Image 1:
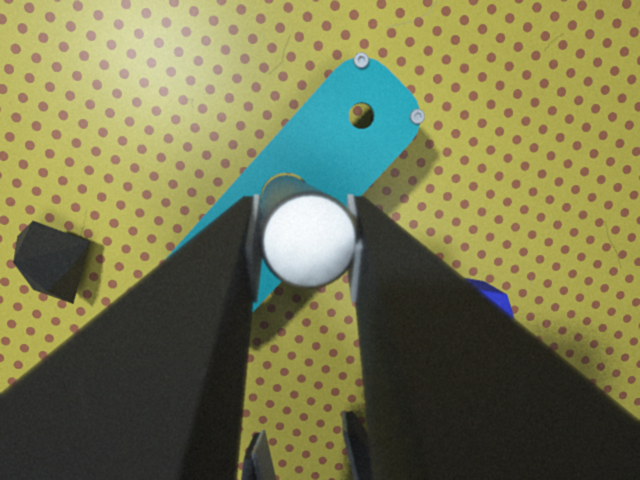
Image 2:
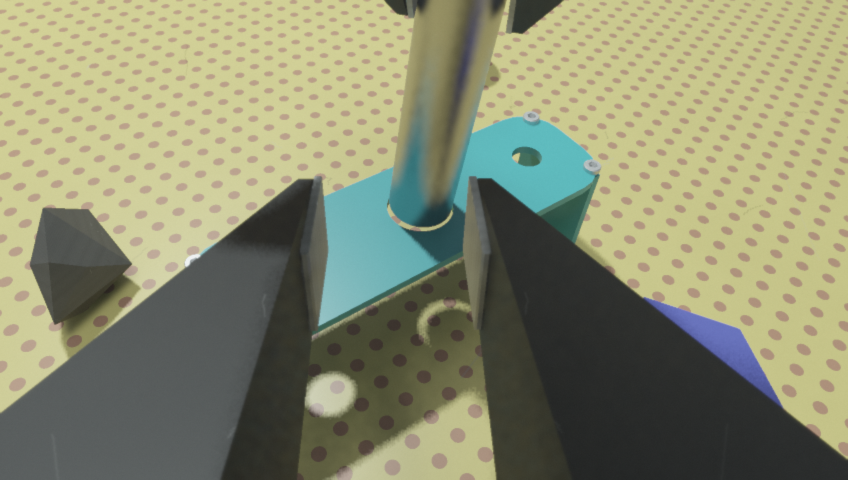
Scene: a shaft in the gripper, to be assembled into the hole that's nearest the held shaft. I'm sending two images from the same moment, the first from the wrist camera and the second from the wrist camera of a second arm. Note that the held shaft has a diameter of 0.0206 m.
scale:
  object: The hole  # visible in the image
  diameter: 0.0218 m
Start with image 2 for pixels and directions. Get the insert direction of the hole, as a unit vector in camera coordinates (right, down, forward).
[-0.05, 0.66, 0.75]
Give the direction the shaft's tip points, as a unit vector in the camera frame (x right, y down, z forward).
[-0.13, 0.61, 0.78]
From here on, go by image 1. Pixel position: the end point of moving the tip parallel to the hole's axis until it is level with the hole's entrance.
(286, 199)
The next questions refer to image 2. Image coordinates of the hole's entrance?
(420, 206)
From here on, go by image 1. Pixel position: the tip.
(286, 199)
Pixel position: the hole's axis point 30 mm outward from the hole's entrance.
(282, 202)
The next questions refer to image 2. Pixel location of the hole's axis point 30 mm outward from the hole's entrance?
(425, 134)
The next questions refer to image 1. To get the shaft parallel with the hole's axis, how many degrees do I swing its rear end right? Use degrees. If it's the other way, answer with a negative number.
-5
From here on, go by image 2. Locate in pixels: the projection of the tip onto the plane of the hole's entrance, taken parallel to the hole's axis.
(419, 207)
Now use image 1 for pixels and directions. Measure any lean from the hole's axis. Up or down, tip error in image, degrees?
Up 2°
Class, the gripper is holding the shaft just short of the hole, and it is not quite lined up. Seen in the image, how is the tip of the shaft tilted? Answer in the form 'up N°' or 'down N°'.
up 2°
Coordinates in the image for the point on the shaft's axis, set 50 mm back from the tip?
(294, 214)
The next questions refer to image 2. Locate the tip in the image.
(420, 204)
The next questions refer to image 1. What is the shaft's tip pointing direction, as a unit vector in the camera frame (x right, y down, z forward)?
[-0.13, -0.18, 0.98]
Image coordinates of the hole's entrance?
(286, 198)
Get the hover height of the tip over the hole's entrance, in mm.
1.1 mm
